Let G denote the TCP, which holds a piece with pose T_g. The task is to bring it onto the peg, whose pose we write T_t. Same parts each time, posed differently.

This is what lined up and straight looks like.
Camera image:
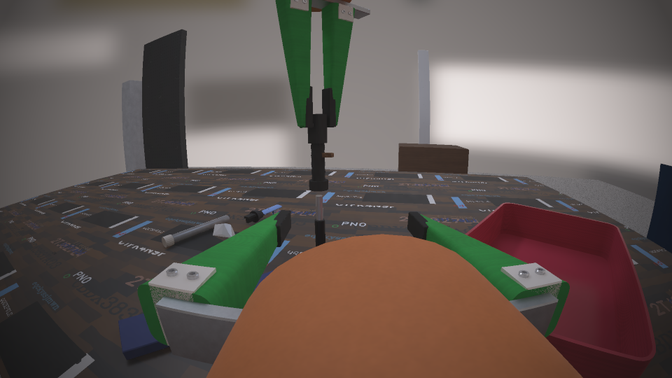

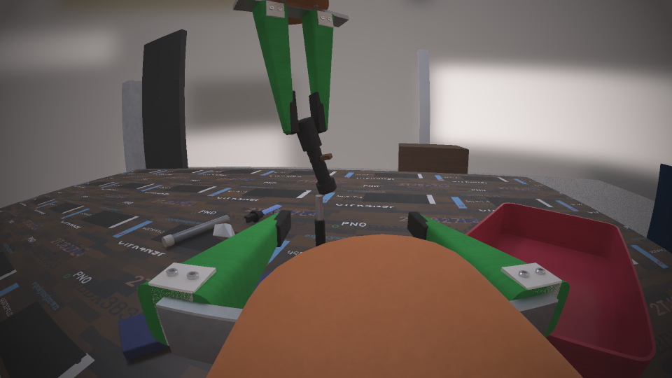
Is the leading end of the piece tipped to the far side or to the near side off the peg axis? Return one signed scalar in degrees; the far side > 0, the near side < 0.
11
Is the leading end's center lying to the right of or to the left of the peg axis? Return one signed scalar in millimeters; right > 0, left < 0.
8
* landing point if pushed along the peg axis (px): (328, 195)

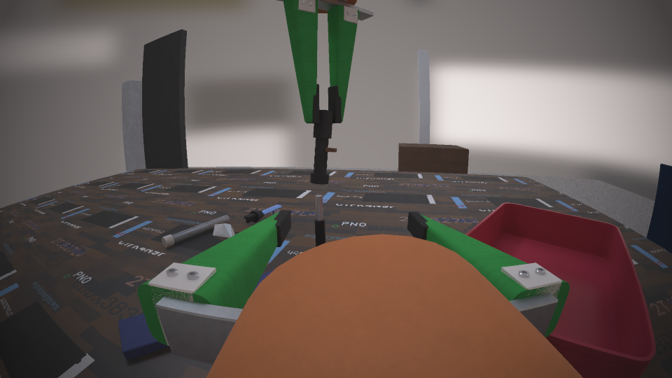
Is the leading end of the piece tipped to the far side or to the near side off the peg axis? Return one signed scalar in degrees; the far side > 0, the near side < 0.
-3
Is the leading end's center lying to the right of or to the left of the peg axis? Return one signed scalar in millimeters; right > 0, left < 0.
1
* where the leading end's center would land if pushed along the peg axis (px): (319, 193)

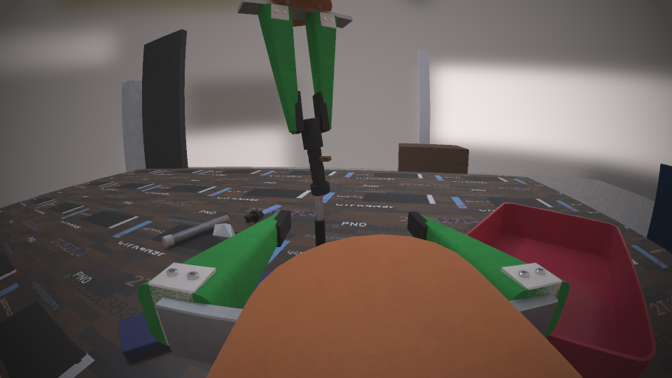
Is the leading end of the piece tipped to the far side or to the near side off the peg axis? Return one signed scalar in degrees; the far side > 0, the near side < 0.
5
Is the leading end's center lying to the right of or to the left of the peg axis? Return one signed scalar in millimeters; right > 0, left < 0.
2
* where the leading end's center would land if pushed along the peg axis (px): (321, 195)

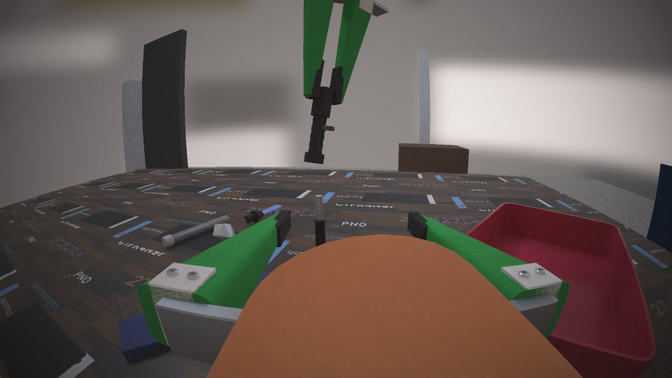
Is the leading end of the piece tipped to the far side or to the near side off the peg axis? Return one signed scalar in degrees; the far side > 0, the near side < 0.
-6
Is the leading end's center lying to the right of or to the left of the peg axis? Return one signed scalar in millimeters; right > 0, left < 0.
-4
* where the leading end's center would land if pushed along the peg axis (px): (314, 196)

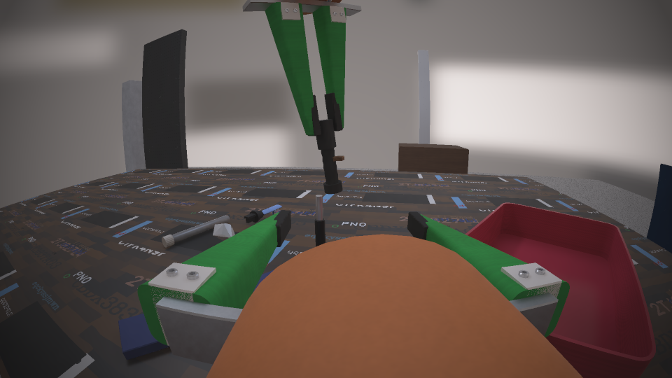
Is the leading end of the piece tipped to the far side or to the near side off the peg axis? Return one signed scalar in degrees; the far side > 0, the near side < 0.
5
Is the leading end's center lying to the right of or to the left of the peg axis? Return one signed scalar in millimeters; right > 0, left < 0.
14
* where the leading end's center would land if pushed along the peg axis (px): (333, 192)

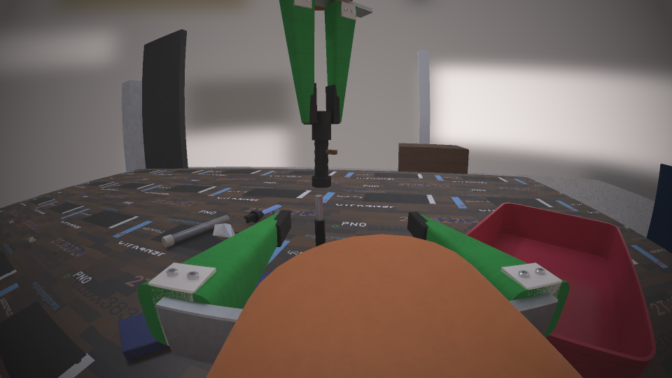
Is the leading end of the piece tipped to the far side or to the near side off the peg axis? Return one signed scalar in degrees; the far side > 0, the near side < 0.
2
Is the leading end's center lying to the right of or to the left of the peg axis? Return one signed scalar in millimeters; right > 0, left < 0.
3
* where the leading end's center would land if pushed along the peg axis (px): (321, 195)

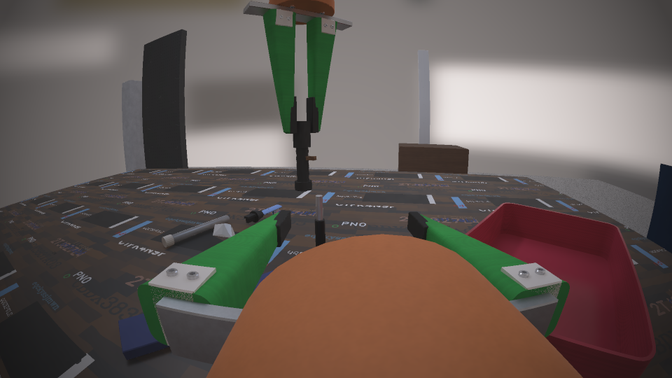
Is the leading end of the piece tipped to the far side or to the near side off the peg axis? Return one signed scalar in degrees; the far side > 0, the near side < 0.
0
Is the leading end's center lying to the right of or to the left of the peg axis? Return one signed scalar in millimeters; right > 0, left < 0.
-15
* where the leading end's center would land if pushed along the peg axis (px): (303, 190)
